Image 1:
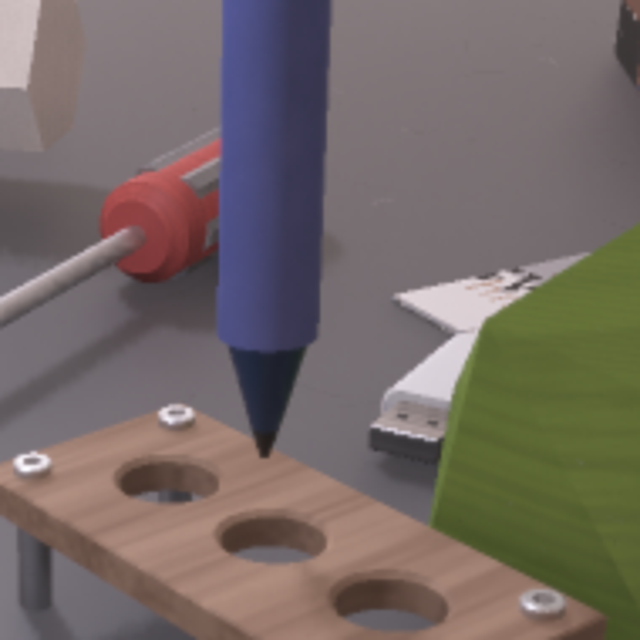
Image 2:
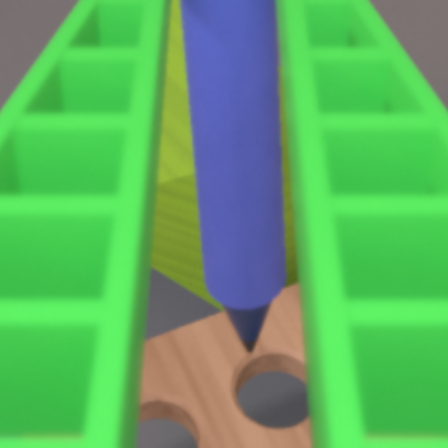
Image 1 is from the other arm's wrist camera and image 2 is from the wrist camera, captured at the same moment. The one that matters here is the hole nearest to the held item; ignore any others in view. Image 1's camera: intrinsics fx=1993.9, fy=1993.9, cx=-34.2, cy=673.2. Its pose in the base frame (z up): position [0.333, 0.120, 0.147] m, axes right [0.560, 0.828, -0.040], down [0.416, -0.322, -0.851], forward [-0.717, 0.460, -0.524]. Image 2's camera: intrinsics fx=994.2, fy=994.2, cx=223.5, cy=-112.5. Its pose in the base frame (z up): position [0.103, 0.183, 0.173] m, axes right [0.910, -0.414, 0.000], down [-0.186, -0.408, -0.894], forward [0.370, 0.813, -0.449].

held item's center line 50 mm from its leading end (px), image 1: [275, 71]
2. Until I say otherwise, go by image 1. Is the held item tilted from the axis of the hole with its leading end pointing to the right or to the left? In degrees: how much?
right, 1°
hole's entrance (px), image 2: [277, 386]
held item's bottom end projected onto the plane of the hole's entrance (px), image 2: [249, 387]
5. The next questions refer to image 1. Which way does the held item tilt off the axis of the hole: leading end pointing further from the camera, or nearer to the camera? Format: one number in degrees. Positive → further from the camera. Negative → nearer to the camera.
-3
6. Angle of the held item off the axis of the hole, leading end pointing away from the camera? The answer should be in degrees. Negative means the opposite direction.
-3
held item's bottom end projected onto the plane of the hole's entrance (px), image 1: [261, 519]
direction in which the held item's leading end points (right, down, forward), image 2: [0.05, 0.89, 0.45]
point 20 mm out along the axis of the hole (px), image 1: [280, 396]
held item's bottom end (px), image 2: [249, 349]
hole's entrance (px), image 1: [273, 535]
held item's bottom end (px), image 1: [264, 456]
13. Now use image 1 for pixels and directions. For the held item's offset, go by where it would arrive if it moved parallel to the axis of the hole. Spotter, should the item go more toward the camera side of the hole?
Yes
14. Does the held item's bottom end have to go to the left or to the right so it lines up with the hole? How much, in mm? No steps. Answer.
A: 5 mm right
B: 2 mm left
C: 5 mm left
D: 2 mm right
D
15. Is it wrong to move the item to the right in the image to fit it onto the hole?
No
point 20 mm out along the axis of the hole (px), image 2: [280, 302]
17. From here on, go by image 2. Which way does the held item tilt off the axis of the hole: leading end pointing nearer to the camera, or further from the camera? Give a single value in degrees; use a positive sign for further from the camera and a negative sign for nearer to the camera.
0
